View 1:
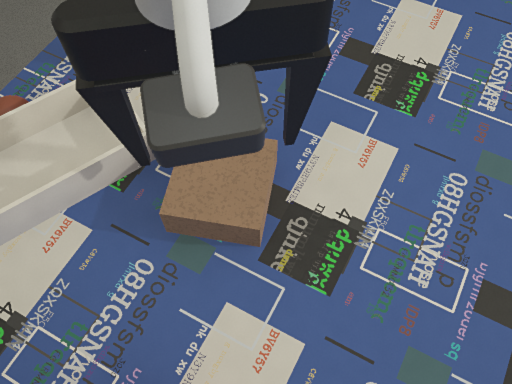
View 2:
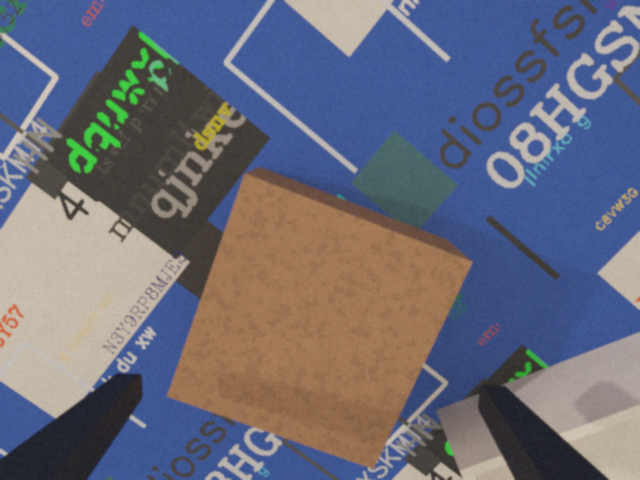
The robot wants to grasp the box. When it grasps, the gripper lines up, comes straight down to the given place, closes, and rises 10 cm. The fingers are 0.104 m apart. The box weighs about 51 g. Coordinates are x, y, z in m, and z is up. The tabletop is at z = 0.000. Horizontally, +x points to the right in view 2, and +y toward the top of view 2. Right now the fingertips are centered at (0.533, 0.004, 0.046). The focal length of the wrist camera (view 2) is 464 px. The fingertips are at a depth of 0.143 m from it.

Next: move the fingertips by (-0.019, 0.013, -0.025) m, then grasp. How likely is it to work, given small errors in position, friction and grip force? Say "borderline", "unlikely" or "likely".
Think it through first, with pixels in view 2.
Open fingertips: (114, 315) and (405, 324)
Their height above the table: 0.021 m
Way in: a finger hits the box at (411, 327).
Answer: unlikely

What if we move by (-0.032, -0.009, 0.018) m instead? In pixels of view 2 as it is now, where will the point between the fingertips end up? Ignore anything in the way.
(192, 453)
